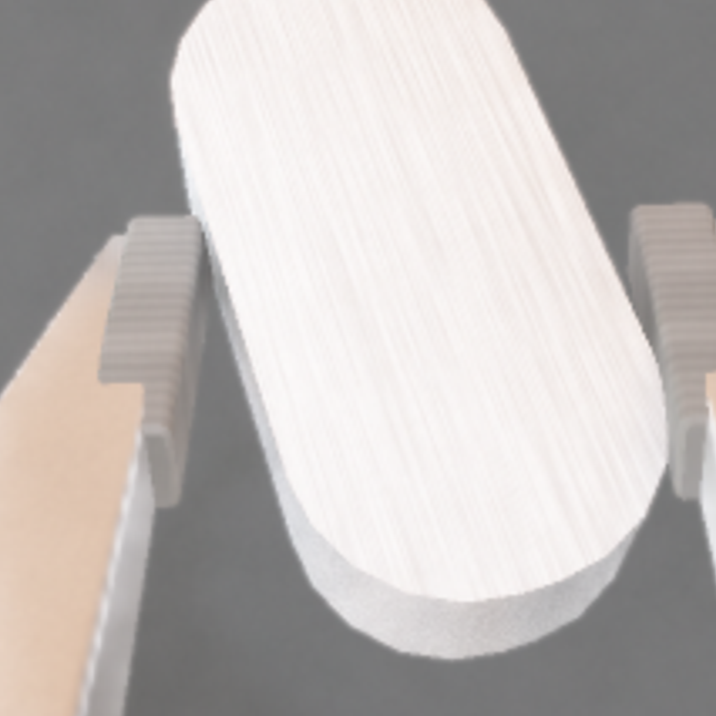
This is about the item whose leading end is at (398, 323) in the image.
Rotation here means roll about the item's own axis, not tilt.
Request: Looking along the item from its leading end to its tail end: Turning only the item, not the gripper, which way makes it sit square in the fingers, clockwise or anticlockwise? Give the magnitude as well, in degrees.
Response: anticlockwise, 17.9°
